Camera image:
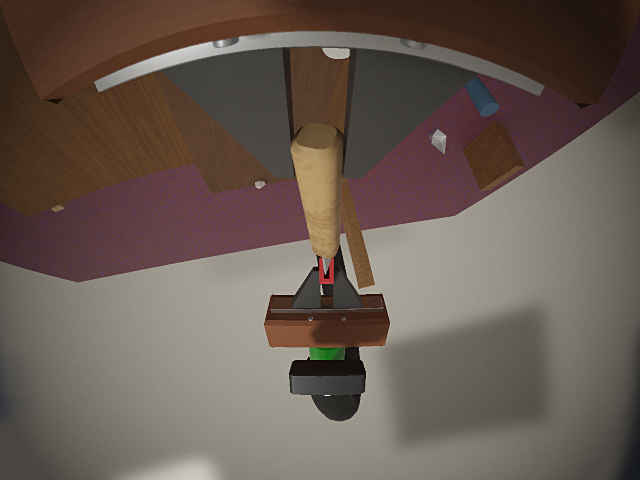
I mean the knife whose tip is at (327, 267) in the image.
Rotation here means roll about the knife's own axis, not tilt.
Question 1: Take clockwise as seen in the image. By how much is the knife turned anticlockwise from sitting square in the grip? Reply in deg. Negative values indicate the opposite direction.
-19

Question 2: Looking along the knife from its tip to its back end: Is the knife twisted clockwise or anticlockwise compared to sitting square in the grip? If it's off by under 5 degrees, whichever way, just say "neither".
anticlockwise
